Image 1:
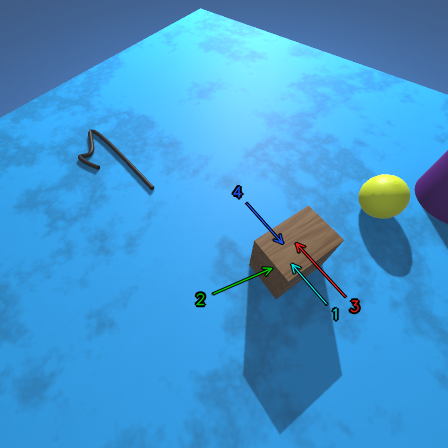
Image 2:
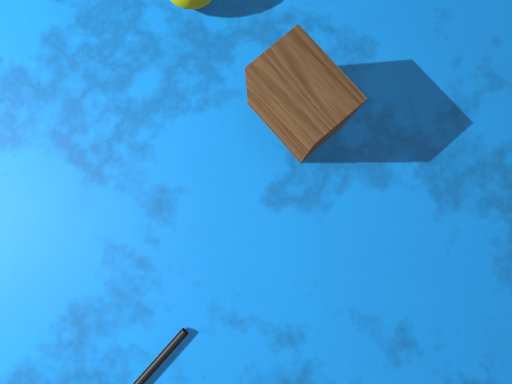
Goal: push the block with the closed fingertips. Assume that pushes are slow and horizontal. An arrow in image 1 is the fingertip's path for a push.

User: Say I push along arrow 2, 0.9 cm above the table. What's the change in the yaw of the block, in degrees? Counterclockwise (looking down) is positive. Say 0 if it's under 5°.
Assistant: 0
